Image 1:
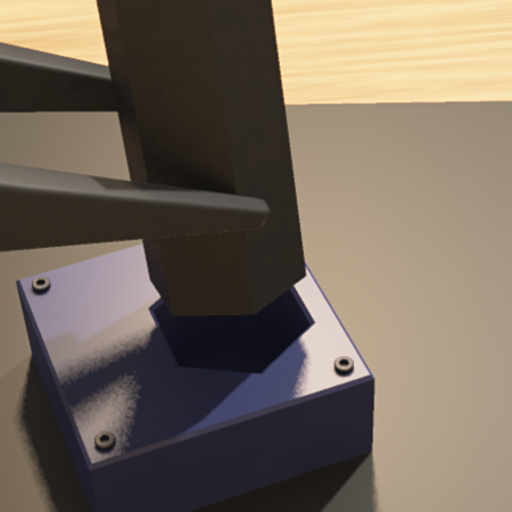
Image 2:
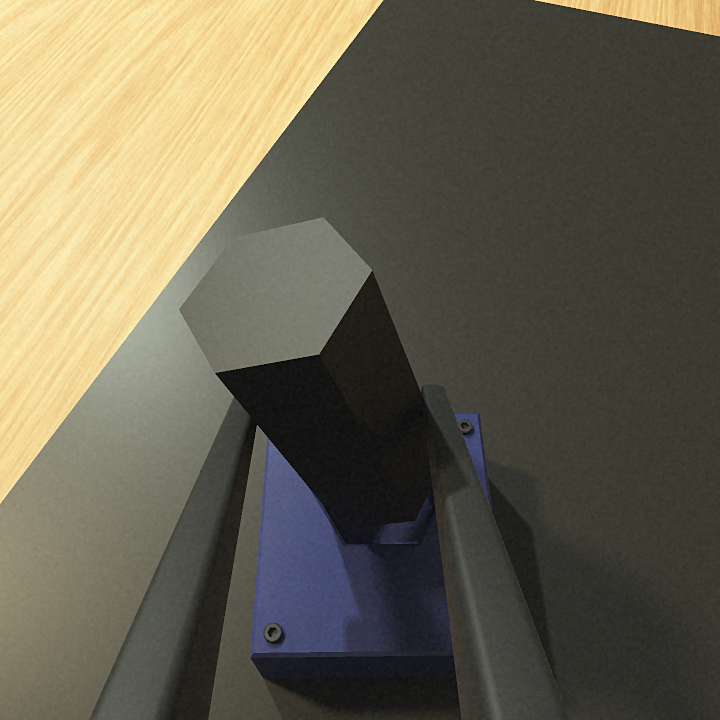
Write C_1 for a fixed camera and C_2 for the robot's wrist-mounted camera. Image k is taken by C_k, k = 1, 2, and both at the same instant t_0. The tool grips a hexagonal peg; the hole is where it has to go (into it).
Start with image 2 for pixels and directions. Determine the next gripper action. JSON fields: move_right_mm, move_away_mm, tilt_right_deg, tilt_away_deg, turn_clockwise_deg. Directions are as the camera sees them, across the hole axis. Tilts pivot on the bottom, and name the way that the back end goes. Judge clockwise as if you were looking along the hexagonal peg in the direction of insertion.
{"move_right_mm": 1.1, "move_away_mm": 0.0, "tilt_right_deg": 16, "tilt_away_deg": 1, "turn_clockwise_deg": 0}
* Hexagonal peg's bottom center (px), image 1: (227, 278)
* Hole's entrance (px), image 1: (231, 315)
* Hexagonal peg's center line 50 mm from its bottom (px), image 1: (195, 82)
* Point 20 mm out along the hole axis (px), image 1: (226, 256)
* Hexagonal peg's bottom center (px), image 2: (377, 466)
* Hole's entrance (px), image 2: (380, 485)
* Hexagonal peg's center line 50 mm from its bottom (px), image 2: (317, 366)
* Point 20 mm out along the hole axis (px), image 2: (381, 453)
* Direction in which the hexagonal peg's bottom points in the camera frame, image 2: [0.28, 0.56, 0.78]
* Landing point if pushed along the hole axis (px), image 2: (376, 485)
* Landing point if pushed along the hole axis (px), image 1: (229, 312)
